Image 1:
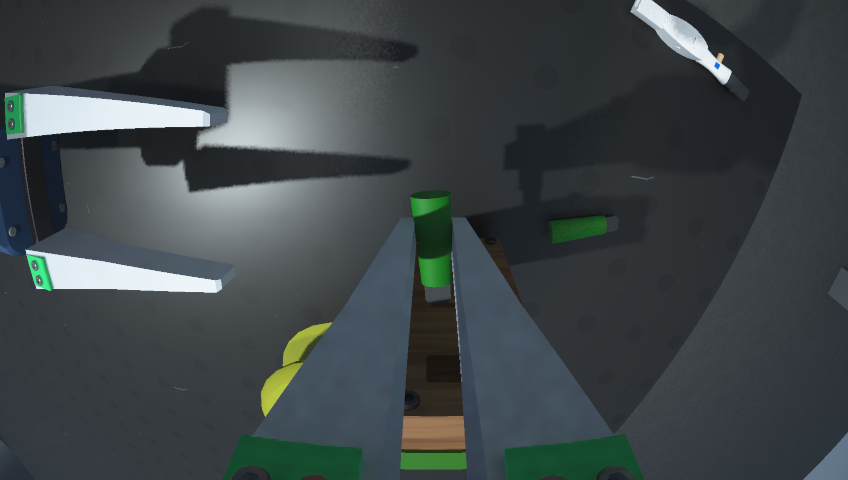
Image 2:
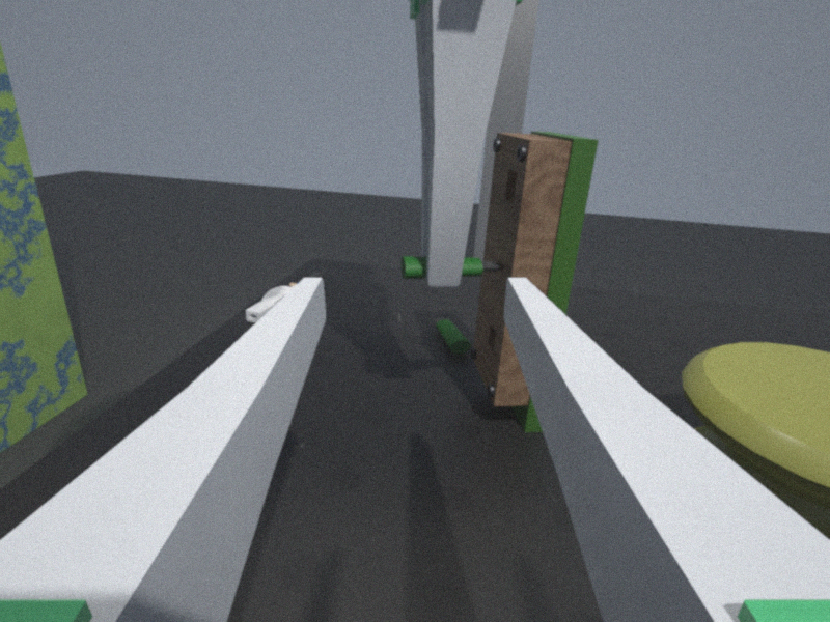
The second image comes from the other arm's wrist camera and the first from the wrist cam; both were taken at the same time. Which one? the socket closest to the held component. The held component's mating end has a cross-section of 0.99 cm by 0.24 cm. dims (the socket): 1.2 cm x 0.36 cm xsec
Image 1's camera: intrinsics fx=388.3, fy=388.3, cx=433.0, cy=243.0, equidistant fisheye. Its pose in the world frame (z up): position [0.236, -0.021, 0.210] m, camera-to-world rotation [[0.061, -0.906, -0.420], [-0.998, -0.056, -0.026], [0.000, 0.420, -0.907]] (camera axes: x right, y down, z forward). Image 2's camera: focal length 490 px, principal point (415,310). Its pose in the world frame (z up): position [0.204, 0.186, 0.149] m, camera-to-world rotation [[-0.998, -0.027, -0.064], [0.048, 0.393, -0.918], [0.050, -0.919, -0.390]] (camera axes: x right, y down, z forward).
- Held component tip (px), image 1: (438,302)
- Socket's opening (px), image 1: (444,304)
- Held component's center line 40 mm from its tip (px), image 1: (431,206)
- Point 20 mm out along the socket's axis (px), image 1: (444,260)
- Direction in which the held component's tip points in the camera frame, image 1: [0.07, 0.91, 0.42]
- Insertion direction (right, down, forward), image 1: [0.00, 0.91, 0.42]
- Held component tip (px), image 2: (498,266)
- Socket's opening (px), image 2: (500,267)
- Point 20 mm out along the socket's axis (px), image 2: (458,266)
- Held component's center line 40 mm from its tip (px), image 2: (413,267)
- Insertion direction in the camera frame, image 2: [0.99, 0.00, 0.12]
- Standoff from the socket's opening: 1.8 mm
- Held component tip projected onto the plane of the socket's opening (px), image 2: (502,266)
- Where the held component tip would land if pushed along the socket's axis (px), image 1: (438,306)

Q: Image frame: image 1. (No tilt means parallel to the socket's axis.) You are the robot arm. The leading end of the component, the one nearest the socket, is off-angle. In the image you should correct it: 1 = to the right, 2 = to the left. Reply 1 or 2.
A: 2

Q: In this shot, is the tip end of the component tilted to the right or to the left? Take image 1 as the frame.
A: It's tilted to the right.

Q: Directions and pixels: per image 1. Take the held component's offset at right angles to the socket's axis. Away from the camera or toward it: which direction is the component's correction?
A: Away from the camera.

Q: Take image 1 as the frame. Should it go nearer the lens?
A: No

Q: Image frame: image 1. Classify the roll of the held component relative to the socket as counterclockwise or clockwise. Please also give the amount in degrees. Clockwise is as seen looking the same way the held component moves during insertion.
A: 0°

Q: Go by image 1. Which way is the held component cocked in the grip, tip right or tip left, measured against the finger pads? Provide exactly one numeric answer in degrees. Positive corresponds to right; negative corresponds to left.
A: 4
